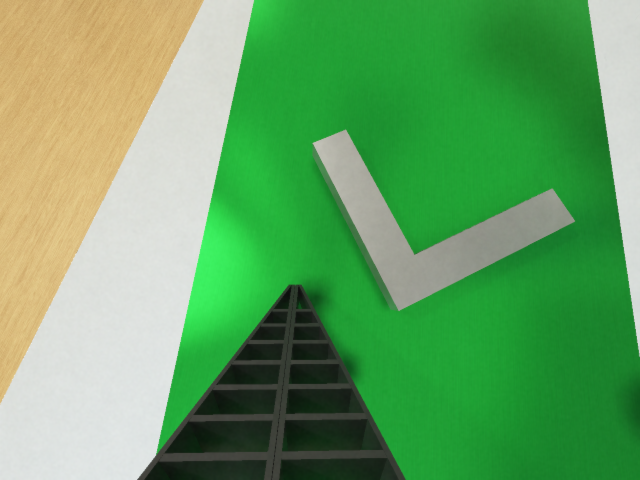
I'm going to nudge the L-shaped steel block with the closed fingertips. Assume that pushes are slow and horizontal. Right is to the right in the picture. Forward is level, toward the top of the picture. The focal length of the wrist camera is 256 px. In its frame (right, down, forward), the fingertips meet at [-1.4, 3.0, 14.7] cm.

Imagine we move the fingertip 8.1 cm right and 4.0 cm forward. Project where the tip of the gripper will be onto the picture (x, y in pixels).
[427, 226]

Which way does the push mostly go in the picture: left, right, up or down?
right

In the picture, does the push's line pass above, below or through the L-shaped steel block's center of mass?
Through it

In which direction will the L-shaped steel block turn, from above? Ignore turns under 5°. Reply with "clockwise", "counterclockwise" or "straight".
straight
